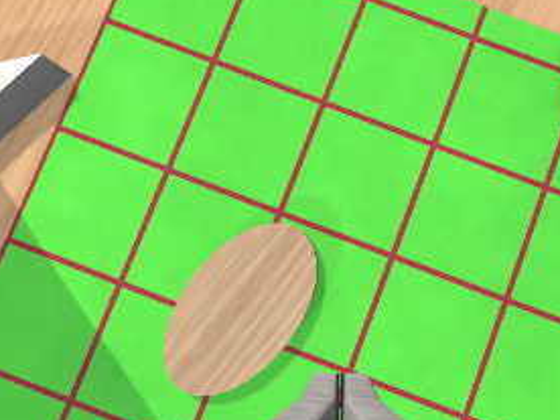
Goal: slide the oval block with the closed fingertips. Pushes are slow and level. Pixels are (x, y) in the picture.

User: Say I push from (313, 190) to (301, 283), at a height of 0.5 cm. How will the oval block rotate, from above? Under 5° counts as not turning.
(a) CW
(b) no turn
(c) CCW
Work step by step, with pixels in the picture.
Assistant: In the picture, it goes mostly down.
The center of mass is at (243, 306).
The push's line passes right of the center of mass.
Pushing down, right of the center of mass, turns it clockwise.
Answer: a
